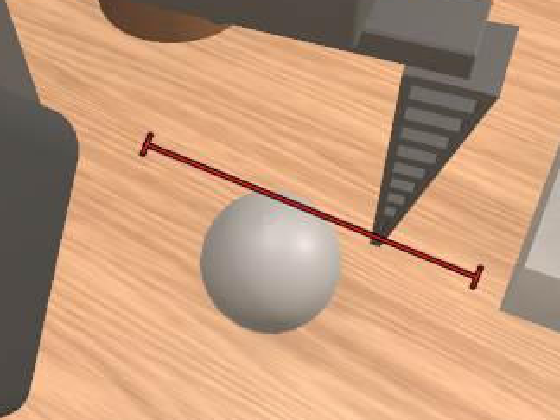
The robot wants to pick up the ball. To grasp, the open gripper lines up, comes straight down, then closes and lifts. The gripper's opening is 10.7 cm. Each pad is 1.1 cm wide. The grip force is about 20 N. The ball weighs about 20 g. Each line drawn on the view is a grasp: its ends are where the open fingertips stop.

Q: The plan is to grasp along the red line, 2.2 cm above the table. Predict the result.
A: A finger catches its edge, and pushes it aside.
